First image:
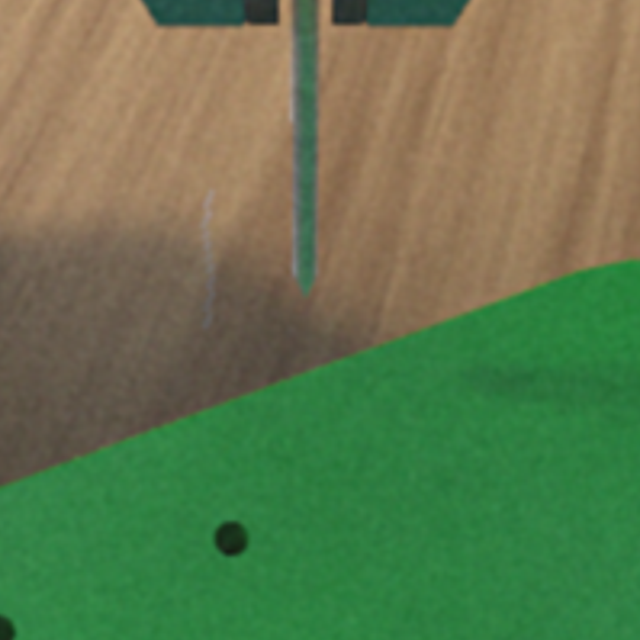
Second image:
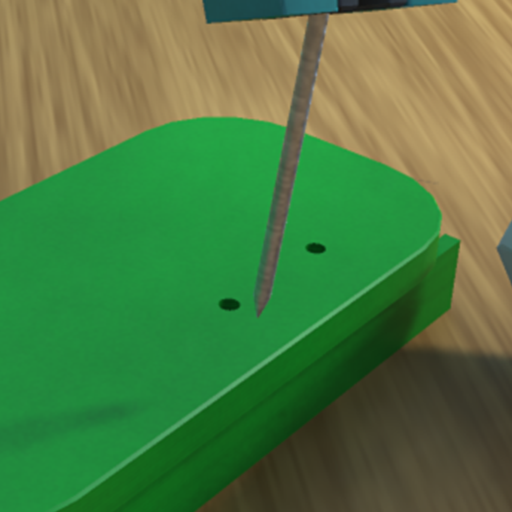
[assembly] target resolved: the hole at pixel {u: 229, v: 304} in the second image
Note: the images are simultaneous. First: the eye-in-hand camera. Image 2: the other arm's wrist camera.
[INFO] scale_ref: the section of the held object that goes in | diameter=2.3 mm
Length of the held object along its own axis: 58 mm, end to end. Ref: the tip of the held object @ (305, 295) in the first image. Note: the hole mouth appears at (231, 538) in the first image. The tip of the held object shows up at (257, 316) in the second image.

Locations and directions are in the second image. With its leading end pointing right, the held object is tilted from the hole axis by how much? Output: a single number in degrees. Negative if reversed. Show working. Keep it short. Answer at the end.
Leading end at (257, 316)
30 mm back along its center line: (299, 110)
If it were straight, that would be at (273, 102)
The difference has a component of 26.6 px right
At about 8.61 px/mm, that's 26.6 / 8.61 = 3.1 mm
Its top leans asin(3.1 / 30) = 6° that way, so its leading end points left
Answer: -6
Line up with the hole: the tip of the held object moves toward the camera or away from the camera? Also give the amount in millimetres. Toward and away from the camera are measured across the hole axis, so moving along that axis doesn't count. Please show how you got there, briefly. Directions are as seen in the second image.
The second image: leading end at (257, 316), hole at (229, 304)
The first image: leading end at (305, 295), hole at (231, 538)
Let g be the gap along the axis, d the offset away from the second image's camera, and s the offset to the right in the second image
s ≈ 3.9 mm
In the second image it looks -1.3 mm out along the axis: 0.84 g + 0.55 d - 0.01 s = -1.3
In the first image it looks 20.8 mm out along the axis: 0.4 g - 0.81 d + 0.42 s = 20.8
Solving: g = 10.6 mm, d = -18.4 mm
Answer: 18.4 mm away
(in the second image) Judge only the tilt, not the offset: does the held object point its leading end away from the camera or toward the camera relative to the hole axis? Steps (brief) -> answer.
If it were straight, the held object would be seen about 56° from end-on
It's seen about 54° from end-on
Its top leans 56 - 54 = 2° toward the camera, so its leading end points away from the camera
Answer: away
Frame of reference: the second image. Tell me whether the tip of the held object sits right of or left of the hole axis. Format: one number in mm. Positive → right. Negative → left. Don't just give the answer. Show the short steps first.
Leading end at (257, 316), hole at (229, 304)
Gap along the axis ≈ 10.5 mm
Pushed straight in, it lands at (252, 384)
Its miss has a component of 28.6 px right
Scale that way ≈ 7.37 px/mm
Offset = 28.6 / 7.37 = 3.9 mm
Answer: 3.9
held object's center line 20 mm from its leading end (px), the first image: (305, 146)
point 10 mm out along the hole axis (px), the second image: (233, 243)
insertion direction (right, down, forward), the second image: [-0.06, 0.88, 0.48]
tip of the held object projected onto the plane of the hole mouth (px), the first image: (297, 355)
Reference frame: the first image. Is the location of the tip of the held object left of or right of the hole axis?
right
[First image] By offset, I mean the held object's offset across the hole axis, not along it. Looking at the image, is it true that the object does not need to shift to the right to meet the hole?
Yes
